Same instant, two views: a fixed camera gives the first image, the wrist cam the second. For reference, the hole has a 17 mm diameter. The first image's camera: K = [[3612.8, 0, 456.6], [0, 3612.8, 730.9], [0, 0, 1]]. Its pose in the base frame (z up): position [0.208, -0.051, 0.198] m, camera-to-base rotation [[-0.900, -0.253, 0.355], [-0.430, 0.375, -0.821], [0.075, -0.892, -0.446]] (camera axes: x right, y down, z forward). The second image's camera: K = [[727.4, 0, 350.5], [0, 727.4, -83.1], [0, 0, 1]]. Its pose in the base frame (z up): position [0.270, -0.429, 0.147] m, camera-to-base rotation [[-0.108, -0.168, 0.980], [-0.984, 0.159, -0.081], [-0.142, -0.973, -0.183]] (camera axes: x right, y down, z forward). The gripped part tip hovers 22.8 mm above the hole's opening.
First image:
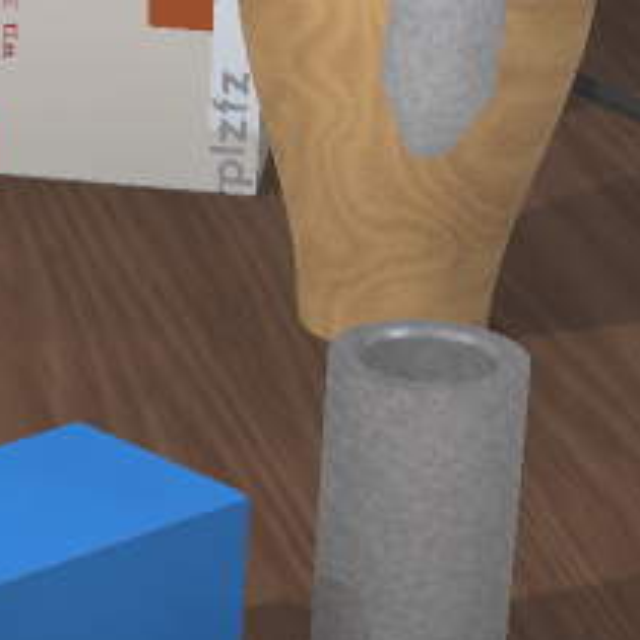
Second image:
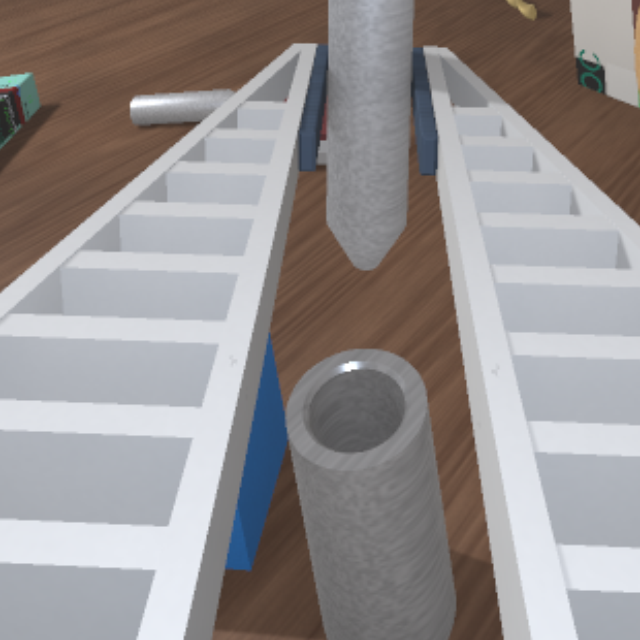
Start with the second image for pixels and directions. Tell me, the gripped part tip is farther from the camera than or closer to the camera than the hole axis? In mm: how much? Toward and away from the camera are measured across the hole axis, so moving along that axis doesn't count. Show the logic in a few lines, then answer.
The second image: tip at (365, 261), hole at (356, 403)
The first image: tip at (424, 153), hole at (429, 354)
Let g be the gap along the axis, d the offset away from the second image's camera, and s the offset to the right in the second image
s ≈ 5.6 mm
In the second image it looks 20.0 mm out along the axis: 0.72 g + 0.69 d - 0.02 s = 20.0
In the first image it looks -2.4 mm across the axis (right is positive): -0.91 d + 0.42 s = -2.4
Solving: g = 22.9 mm, d = 5.2 mm
Final answer: Farther, 5.2 mm

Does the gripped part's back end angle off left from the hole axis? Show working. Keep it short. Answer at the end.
Tip at (365, 261)
30 mm back along its center line: (369, 101)
If it were straight, that would be at (340, 101)
The difference has a component of 27.7 px right
At about 6.0 px/mm, that's 27.7 / 6.0 = 4.6 mm
Its back end leans asin(4.6 / 30) = 9° that way, so its tip points left
Final answer: No

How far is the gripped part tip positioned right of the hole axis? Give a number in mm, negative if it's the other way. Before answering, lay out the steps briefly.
Tip at (365, 261), hole at (356, 403)
Gap along the axis ≈ 22.8 mm
Pushed straight in, it lands at (383, 373)
Its miss has a component of 31.7 px right
Scale that way ≈ 5.69 px/mm
Offset = 31.7 / 5.69 = 5.6 mm
Final answer: 5.6
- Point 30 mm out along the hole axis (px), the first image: (447, 115)
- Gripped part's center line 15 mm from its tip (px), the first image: (445, 29)
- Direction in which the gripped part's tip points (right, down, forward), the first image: [-0.16, 0.93, 0.32]
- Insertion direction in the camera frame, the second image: [0.14, 0.97, 0.18]
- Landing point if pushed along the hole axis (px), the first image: (411, 332)

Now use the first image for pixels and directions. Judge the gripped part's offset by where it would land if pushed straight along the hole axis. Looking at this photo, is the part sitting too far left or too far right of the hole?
It's sitting too far left.

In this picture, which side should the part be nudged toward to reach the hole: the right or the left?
It should be nudged toward the right.
